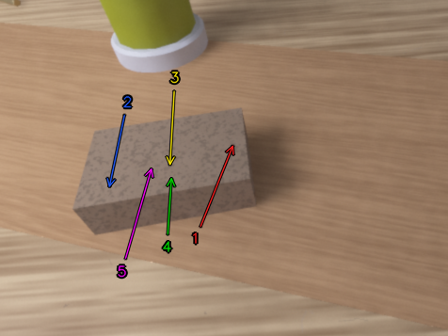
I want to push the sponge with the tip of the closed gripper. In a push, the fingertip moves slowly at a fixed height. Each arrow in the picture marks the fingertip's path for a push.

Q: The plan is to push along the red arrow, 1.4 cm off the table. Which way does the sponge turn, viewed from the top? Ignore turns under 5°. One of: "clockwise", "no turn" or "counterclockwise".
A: counterclockwise
